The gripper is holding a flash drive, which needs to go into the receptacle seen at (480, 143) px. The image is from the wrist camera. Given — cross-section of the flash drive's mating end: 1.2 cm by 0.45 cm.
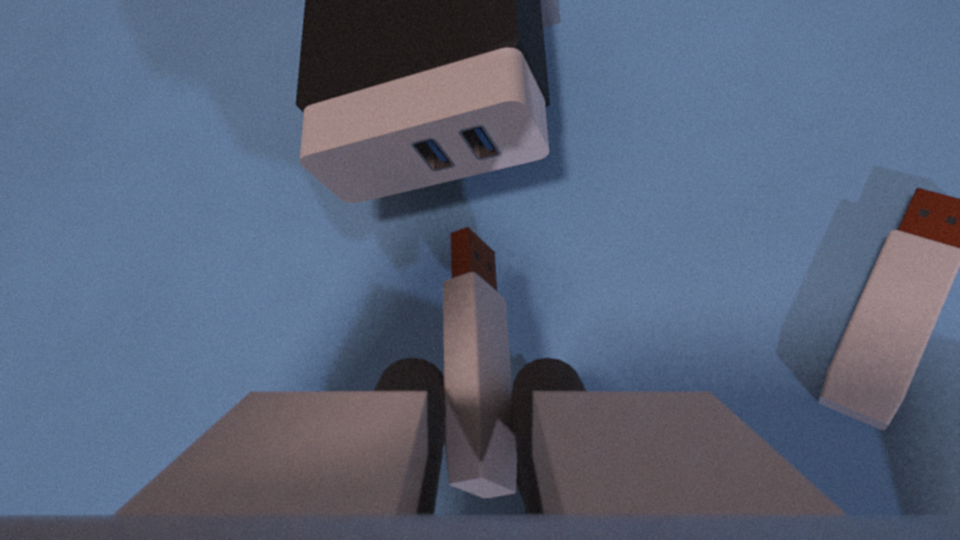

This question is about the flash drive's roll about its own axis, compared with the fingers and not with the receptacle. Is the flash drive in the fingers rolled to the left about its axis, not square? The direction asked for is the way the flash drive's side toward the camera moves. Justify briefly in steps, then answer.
Across its leading end, its midline runs from (464, 245) to (482, 238)
Square in the fingers, that would run from (462, 242) to (483, 241)
So it's rolled about 30° to the left
=> yes
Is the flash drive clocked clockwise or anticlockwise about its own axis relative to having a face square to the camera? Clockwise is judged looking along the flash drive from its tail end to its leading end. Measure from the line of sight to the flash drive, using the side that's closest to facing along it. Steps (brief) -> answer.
Across its leading end, its midline runs from (464, 245) to (482, 238)
Square to the camera, that would run from (462, 242) to (483, 241)
So it's rolled about 29° anticlockwise
=> anticlockwise
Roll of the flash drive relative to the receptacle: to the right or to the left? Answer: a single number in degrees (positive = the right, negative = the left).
-8
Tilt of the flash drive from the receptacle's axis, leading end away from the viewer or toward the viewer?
away
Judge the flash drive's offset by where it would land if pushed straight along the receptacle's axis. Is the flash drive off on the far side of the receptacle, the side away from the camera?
No
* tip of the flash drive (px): (473, 242)
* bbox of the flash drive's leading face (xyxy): [449, 225, 495, 257]
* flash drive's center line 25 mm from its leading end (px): (477, 346)
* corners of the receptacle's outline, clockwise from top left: (460, 131), (481, 126), (499, 154), (479, 159)
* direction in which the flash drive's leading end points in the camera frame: [-0.04, -0.85, 0.52]
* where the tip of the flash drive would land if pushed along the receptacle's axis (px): (469, 128)
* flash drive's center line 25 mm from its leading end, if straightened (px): (476, 352)
